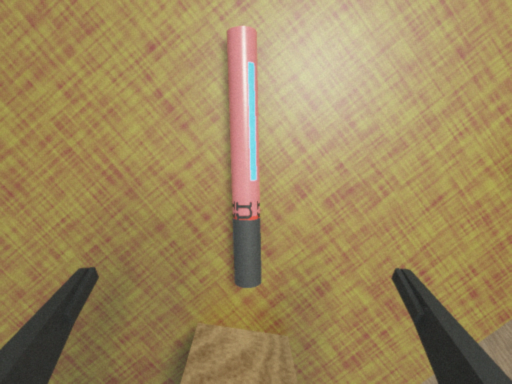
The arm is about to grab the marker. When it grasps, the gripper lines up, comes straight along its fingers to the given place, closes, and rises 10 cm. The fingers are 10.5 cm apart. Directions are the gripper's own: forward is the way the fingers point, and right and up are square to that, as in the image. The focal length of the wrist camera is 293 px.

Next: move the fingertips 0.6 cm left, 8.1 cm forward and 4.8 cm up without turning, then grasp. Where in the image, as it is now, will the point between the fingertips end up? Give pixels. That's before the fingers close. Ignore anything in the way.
(236, 79)

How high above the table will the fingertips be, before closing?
2.2 cm

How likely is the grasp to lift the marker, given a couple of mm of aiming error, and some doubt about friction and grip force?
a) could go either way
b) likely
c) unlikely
c

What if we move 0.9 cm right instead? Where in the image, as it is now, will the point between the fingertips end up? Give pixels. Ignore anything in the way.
(271, 272)

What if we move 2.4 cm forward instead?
(247, 227)

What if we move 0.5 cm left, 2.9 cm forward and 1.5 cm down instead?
(236, 246)

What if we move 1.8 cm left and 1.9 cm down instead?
(200, 304)

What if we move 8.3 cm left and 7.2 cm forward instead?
(97, 170)

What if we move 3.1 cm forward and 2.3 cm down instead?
(248, 255)

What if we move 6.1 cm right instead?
(415, 272)
